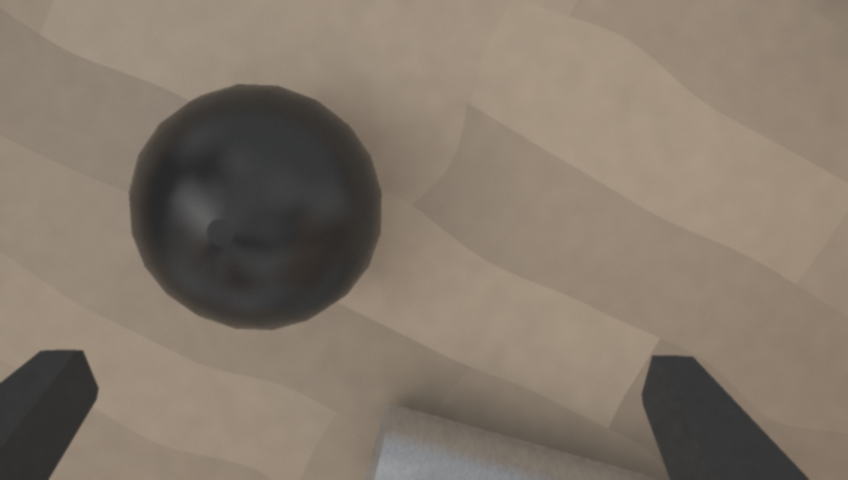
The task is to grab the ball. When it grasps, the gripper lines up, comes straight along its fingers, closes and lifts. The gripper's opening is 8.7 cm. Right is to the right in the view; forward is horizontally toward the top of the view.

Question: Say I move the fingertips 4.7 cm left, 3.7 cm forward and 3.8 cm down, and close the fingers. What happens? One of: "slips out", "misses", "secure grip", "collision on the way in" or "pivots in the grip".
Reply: slips out

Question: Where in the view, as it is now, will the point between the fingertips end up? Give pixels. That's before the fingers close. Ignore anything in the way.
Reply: (155, 124)
